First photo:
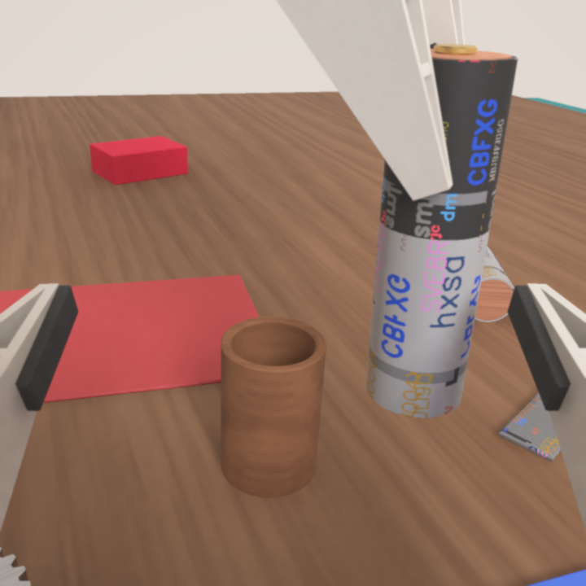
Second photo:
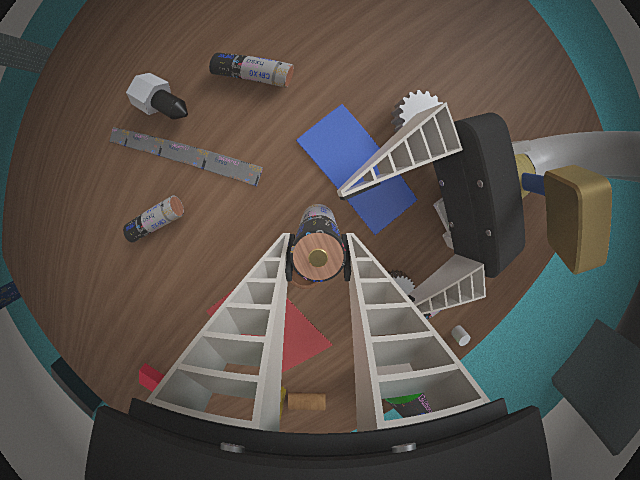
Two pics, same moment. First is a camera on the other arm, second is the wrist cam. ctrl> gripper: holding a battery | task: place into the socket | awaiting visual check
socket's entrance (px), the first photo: [273, 341]
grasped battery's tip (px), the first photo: [413, 390]
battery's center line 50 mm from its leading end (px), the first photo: [440, 167]
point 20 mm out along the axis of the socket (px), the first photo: [276, 270]
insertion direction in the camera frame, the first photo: [-0.05, 0.89, 0.45]
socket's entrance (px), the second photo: [304, 272]
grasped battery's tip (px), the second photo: [318, 219]
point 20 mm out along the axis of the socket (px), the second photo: [303, 283]
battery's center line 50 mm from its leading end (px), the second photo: [318, 241]
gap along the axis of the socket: 2.9 mm
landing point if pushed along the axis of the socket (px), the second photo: [318, 219]
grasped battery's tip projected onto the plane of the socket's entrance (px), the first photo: [411, 401]
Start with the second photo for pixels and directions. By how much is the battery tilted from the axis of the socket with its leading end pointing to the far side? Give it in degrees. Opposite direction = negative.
-2.1
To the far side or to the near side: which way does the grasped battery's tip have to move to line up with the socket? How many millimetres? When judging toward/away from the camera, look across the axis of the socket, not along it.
far side, 38.6 mm
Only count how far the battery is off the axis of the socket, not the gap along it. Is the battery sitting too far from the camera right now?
No
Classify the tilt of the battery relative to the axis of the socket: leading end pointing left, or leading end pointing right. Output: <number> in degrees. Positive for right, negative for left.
0.1
